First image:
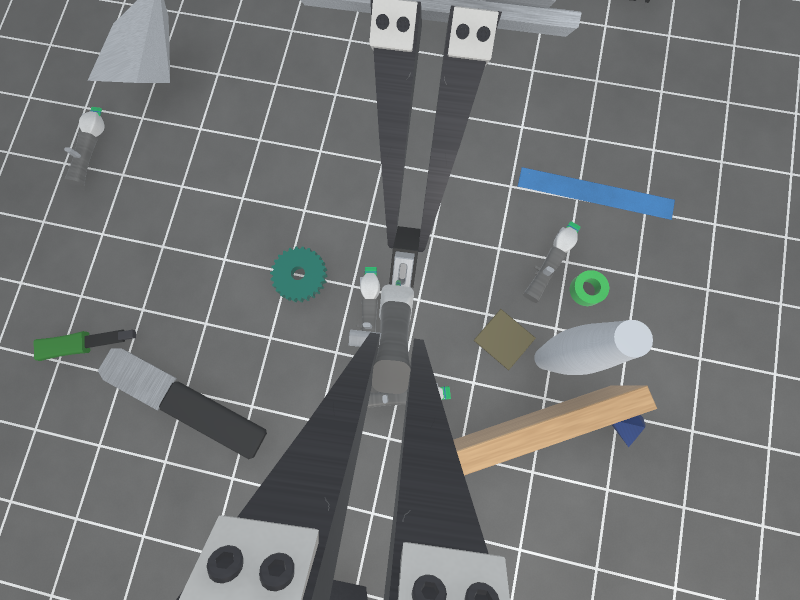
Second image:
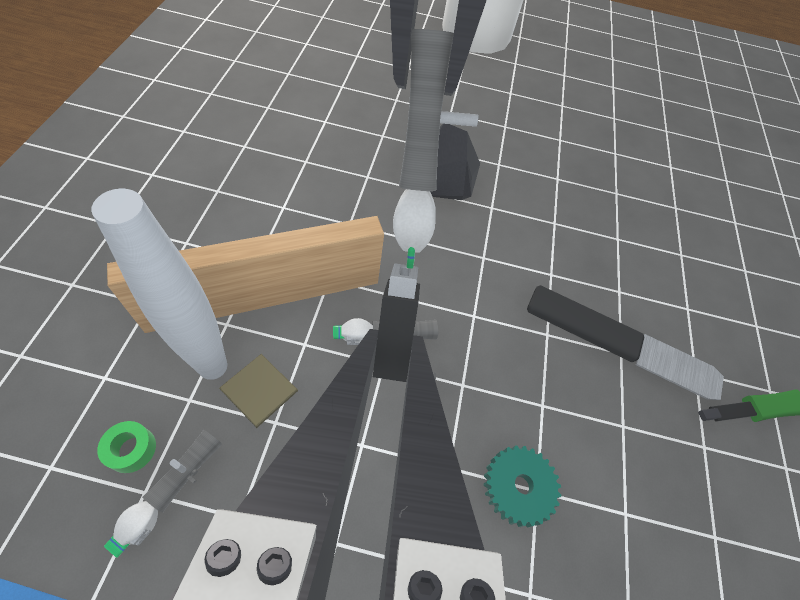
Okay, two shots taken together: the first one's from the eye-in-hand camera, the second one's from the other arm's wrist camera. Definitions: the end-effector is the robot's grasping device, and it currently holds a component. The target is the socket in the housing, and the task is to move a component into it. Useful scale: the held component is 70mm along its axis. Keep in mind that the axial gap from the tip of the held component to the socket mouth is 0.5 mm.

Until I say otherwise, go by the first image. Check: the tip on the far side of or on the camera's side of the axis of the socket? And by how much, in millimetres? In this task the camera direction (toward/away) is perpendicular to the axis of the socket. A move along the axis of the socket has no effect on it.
Far side, 7.5 mm
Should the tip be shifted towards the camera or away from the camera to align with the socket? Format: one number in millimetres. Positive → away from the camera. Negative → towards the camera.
-7.5
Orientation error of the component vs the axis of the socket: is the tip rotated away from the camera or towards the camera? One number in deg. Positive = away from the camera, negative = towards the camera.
+4
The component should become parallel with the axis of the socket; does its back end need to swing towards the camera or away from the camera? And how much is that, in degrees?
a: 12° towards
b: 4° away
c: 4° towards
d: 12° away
b
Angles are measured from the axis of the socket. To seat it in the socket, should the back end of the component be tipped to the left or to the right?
left
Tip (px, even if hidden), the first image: [397, 289]
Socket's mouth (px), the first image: [402, 274]
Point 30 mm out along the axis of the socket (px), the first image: [397, 307]
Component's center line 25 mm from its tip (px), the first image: [395, 314]
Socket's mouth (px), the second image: [405, 271]
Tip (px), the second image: [410, 264]
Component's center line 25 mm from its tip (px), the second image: [417, 190]
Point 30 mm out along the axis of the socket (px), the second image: [418, 177]
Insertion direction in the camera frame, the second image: [-0.13, 0.93, 0.34]
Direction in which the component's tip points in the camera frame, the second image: [-0.08, 0.91, 0.40]
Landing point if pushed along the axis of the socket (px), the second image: [410, 265]
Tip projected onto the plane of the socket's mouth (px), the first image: [397, 288]
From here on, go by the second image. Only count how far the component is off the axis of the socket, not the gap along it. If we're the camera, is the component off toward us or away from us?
away from us
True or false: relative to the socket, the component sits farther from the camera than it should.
True
